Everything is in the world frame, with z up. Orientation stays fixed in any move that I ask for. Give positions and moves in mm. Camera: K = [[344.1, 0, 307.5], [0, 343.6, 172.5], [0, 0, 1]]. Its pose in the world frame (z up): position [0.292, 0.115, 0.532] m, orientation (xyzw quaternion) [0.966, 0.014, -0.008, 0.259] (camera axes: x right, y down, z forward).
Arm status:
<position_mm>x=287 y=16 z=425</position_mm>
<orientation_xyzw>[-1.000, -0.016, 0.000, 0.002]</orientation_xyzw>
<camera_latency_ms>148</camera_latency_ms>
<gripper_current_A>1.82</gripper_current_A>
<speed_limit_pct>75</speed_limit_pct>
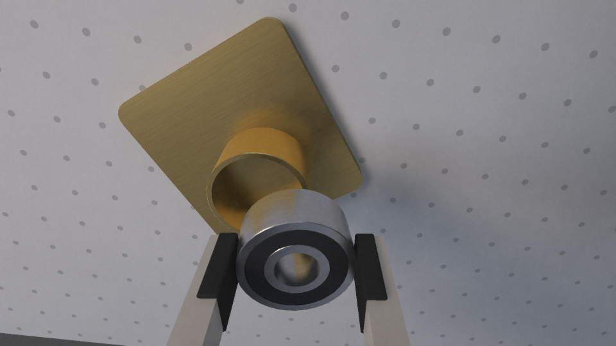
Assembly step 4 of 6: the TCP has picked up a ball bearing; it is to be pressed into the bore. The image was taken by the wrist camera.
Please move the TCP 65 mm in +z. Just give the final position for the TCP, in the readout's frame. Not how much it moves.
x=287 y=16 z=490

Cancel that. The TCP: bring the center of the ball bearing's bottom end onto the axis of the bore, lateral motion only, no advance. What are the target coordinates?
x=267 y=14 z=425

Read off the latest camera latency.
148 ms
